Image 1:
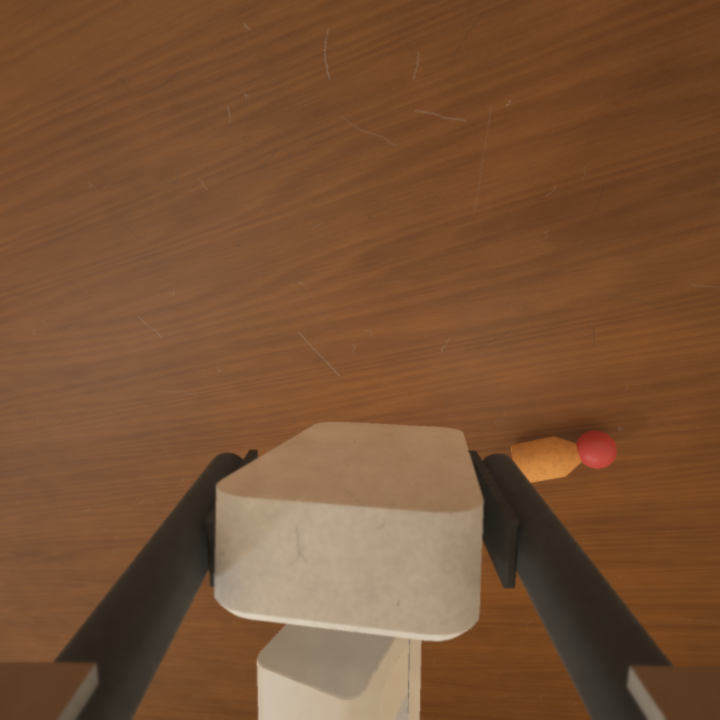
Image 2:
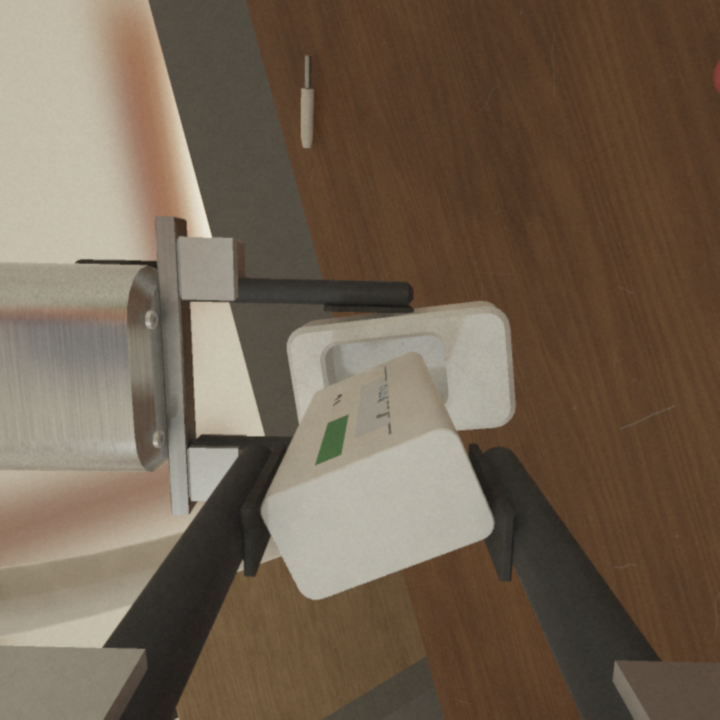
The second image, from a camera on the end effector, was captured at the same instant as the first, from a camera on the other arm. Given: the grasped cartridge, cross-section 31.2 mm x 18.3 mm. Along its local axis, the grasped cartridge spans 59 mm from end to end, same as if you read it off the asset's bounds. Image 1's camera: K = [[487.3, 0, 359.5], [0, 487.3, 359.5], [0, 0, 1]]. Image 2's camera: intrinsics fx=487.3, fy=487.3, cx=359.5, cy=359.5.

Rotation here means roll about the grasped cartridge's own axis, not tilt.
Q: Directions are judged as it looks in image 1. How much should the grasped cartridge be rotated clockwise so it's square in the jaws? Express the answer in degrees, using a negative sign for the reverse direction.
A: -24
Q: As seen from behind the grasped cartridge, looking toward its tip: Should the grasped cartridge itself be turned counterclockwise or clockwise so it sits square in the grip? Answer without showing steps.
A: clockwise
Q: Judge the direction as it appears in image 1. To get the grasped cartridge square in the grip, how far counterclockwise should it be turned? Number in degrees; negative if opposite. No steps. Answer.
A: 24
